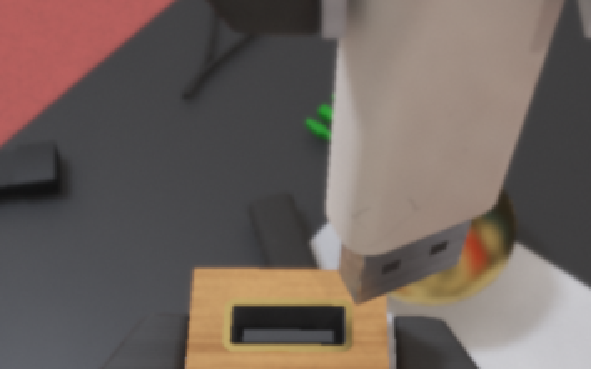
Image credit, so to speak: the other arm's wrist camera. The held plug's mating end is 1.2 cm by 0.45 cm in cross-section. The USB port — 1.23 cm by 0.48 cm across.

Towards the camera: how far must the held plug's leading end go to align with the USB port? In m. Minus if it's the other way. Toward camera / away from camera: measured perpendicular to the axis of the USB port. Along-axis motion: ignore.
0.0042
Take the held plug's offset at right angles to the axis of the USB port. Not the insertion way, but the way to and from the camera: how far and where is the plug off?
4.2 mm too far from the camera
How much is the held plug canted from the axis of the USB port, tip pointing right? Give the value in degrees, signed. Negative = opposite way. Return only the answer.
-2
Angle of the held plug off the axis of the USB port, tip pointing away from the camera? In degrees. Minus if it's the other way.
0
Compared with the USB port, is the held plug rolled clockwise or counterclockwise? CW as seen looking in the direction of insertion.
Counterclockwise
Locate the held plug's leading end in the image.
x=398, y=268
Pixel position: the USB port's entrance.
x=288, y=324
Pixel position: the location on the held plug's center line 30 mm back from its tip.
x=438, y=75
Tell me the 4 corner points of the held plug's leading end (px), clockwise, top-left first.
x=336, y=271, x=438, y=231, x=459, y=265, x=356, y=307
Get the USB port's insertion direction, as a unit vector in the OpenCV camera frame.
[0.03, 0.55, 0.83]
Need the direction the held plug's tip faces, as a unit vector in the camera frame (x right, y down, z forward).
[-0.01, 0.55, 0.83]
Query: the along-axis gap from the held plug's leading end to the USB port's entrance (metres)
0.0058 m
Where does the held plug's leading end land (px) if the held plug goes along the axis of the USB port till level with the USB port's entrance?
x=394, y=295
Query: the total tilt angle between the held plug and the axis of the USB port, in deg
2°
